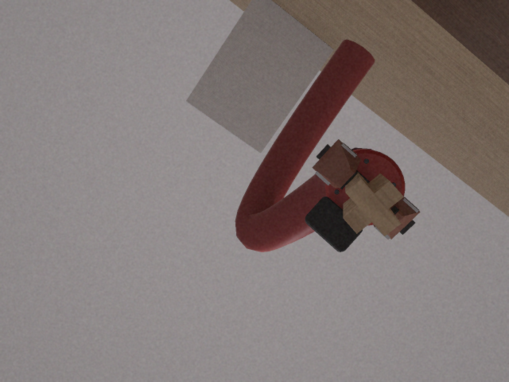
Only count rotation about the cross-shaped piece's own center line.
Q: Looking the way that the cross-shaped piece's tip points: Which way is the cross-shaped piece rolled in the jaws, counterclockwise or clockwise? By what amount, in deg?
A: counterclockwise, 6.3 degrees
